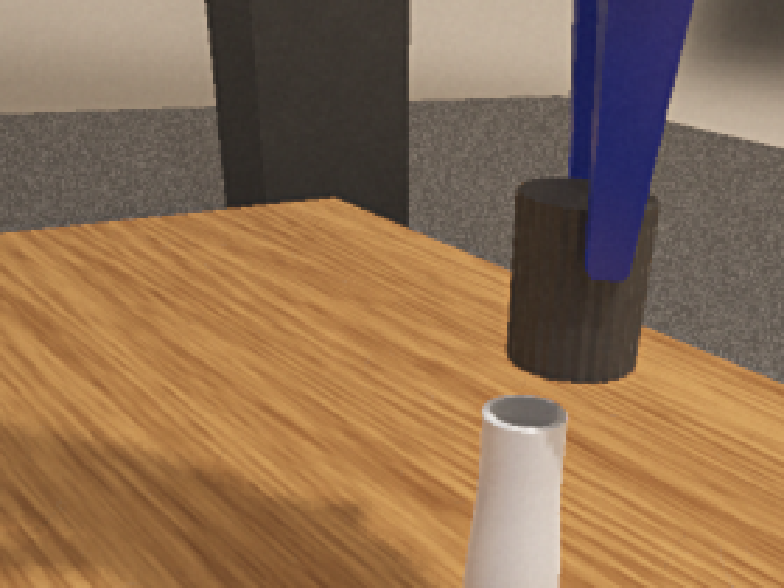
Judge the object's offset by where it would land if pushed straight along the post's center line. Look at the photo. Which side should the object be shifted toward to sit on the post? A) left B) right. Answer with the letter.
A
